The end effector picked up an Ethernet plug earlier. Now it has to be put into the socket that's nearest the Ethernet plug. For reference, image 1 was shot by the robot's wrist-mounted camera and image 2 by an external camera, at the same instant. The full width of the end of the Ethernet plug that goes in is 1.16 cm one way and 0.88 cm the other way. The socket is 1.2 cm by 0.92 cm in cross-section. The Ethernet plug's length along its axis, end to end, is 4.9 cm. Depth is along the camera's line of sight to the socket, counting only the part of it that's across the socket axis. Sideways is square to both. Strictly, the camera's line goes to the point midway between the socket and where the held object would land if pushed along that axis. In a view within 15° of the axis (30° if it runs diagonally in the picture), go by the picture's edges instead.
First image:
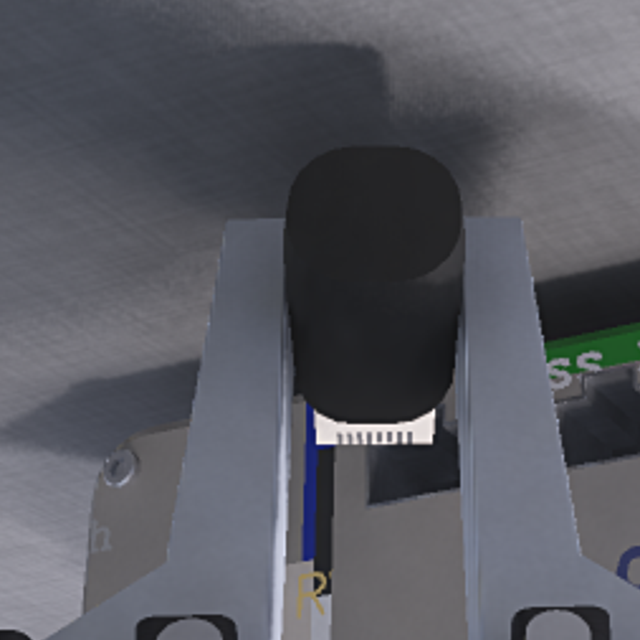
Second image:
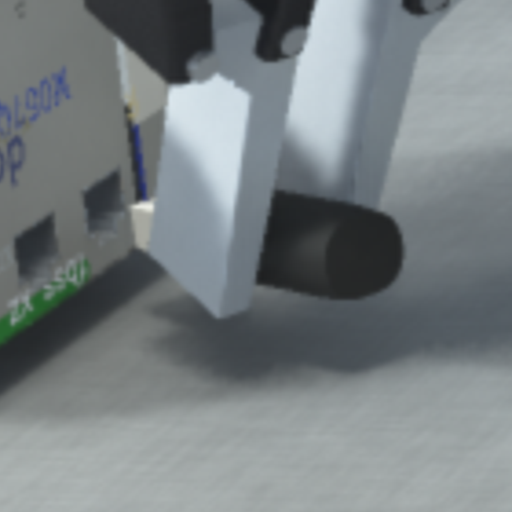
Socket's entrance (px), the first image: [419, 463]
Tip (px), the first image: [374, 413]
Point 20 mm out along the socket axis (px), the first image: [325, 398]
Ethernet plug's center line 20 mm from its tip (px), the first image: [374, 342]
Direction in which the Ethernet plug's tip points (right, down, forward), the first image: [-0.07, 0.48, 0.87]
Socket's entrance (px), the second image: [103, 202]
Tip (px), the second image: [164, 216]
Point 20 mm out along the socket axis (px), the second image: [224, 204]
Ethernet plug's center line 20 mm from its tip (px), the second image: [243, 232]
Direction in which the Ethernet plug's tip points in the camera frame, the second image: [-0.74, -0.08, 0.67]
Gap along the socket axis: 9.7 mm
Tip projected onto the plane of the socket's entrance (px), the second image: [105, 215]
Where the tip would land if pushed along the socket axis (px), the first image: [418, 444]

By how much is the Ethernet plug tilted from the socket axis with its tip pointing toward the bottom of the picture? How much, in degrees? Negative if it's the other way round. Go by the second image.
-5.9

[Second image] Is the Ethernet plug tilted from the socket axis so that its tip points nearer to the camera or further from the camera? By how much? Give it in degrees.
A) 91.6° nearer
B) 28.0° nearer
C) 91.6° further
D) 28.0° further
D

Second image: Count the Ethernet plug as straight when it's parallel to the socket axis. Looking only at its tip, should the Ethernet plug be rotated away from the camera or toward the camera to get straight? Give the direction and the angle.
Toward the camera, 28.0°

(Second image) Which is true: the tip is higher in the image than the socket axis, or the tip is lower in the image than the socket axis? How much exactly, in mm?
2.0 mm lower

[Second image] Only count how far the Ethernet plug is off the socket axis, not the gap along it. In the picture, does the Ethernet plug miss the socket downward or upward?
It misses downward in the picture.

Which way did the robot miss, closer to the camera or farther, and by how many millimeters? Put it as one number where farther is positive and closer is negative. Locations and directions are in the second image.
+0.8 mm

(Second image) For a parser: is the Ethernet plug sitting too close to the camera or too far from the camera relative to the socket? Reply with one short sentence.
It is too far from the camera.

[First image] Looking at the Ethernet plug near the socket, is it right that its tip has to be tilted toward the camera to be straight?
Yes

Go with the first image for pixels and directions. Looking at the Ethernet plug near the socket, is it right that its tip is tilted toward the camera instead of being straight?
No
